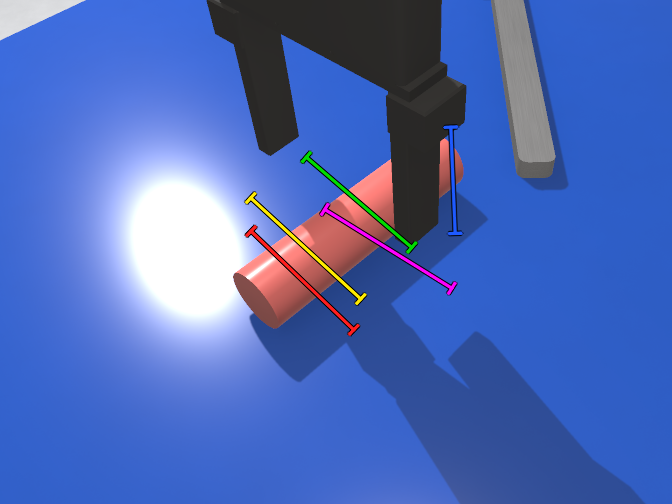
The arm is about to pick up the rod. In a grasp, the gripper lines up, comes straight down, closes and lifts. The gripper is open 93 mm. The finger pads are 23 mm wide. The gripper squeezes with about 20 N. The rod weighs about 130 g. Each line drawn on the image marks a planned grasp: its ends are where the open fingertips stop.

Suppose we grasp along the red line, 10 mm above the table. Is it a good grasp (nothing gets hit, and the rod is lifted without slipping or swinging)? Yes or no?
Yes
